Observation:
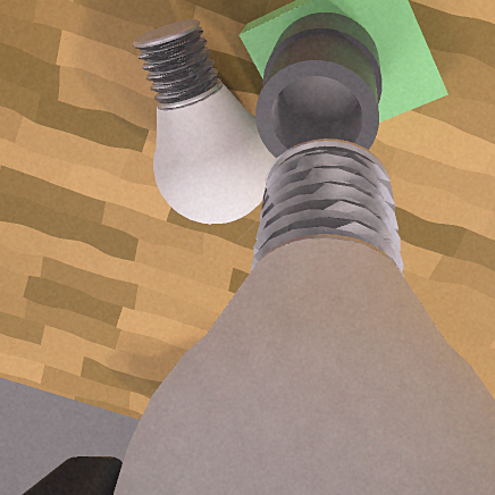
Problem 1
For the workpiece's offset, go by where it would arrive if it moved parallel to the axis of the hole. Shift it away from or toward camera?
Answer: Away

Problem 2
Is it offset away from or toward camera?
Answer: Toward

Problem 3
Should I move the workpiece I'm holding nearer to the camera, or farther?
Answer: I should move it farther.

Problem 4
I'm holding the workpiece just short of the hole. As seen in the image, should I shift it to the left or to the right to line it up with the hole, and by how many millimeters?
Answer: To the left, 4.7 mm

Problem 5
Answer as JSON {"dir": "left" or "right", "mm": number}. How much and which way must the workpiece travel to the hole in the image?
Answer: {"dir": "left", "mm": 4.7}

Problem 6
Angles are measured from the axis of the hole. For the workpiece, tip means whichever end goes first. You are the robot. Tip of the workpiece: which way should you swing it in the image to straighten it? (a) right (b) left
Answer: a

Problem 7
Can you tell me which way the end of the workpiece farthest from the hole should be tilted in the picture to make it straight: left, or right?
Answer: Left

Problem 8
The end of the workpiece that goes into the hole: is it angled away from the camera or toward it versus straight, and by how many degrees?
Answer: Toward the camera, 11°
